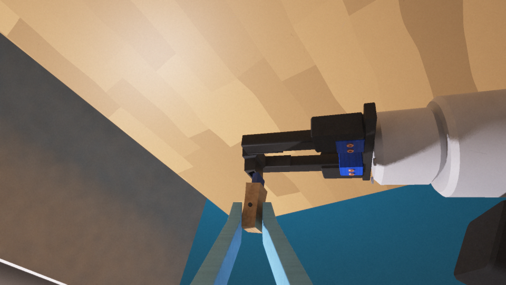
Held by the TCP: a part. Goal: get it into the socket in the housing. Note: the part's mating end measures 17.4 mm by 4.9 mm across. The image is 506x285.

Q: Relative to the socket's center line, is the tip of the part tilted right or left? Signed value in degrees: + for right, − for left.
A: +7
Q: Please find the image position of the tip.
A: (258, 176)
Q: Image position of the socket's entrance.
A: (253, 175)
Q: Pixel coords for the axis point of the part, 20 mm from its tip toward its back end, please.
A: (255, 201)
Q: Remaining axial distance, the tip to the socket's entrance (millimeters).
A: 2 mm
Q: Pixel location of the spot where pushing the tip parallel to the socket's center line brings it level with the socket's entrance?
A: (258, 173)
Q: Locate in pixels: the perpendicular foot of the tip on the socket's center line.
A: (253, 178)
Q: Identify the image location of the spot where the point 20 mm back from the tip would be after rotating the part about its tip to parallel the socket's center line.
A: (258, 202)
